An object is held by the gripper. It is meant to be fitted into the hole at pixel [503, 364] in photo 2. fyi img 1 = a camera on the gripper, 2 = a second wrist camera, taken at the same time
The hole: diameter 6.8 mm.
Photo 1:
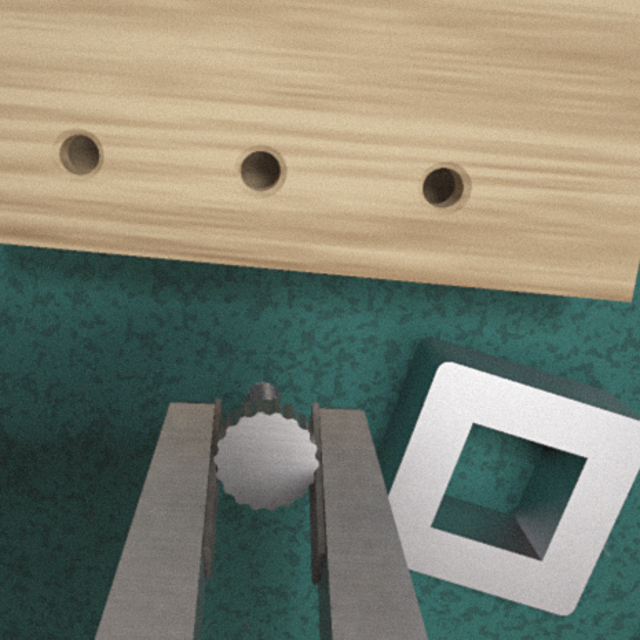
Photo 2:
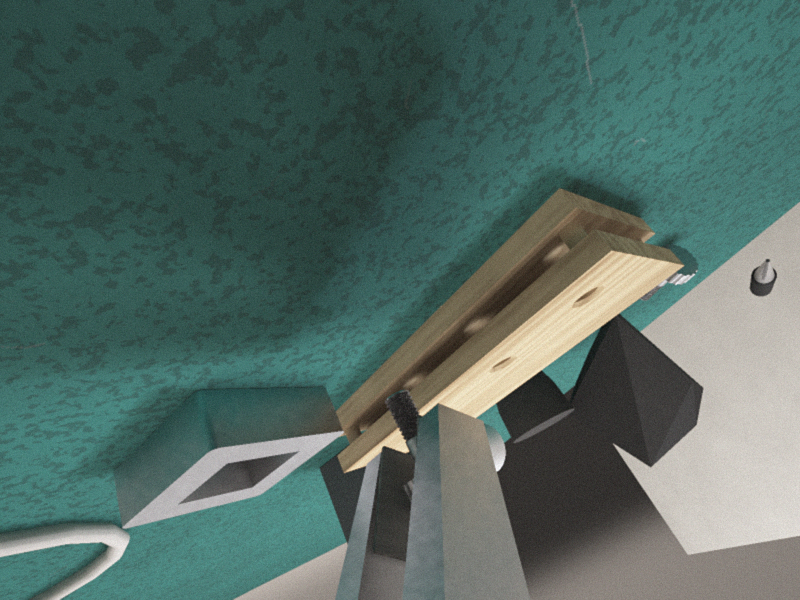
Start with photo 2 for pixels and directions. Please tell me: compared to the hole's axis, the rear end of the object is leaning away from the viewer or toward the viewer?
away
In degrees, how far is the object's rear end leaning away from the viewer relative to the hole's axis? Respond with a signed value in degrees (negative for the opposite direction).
3
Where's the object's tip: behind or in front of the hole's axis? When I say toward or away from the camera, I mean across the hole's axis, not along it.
in front
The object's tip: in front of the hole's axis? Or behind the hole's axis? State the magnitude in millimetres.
in front, 28.4 mm
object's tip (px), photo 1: (263, 397)
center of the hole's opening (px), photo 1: (260, 171)
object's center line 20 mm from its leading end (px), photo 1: (265, 452)
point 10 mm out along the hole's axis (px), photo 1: (259, 177)
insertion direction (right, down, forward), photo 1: [0.03, -0.17, 0.99]
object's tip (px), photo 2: (396, 395)
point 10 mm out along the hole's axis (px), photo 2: (522, 396)
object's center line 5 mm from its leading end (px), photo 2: (406, 415)
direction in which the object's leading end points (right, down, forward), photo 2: [-0.46, -0.80, 0.39]
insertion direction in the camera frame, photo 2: [-0.43, -0.79, 0.44]
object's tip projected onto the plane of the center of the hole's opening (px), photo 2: (393, 390)
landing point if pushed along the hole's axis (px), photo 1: (263, 394)
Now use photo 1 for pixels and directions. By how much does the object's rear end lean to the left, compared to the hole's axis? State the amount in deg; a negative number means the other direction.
-1
